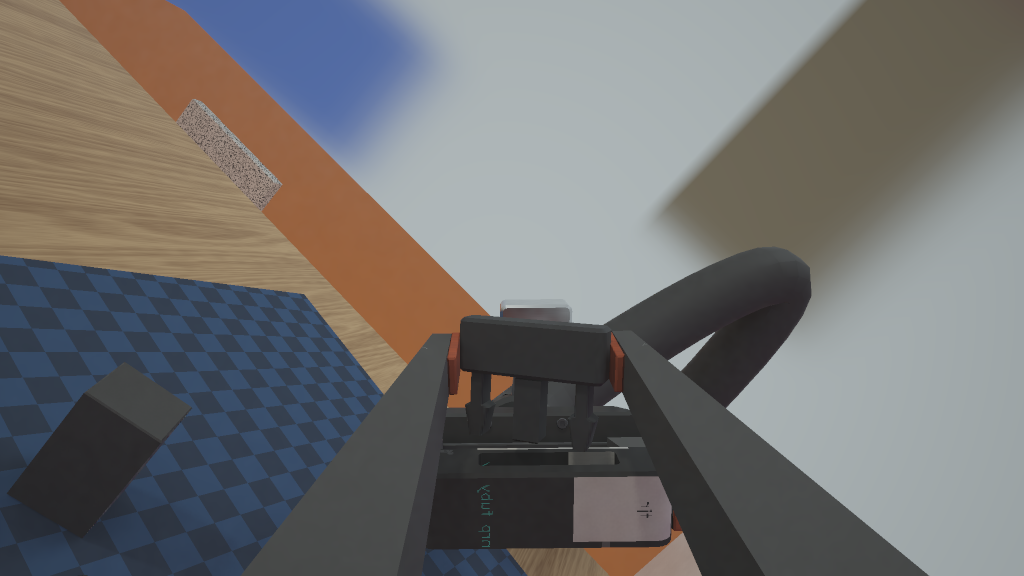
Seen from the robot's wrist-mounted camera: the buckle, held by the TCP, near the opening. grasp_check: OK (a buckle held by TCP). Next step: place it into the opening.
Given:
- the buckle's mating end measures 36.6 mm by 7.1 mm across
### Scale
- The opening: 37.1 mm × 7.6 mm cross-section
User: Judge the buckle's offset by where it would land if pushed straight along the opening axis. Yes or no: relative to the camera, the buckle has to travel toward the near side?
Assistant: Yes
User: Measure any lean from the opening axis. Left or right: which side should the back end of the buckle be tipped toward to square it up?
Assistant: Left
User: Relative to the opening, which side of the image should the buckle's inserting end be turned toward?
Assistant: Right
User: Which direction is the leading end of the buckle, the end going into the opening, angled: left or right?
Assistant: left
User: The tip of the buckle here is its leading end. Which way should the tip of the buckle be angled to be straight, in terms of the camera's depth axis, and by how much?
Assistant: Away from the camera, 7°
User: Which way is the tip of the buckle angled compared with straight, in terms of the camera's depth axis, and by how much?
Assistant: Toward the camera, 7°
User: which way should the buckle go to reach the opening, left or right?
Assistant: right
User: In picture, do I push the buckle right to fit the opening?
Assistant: Yes
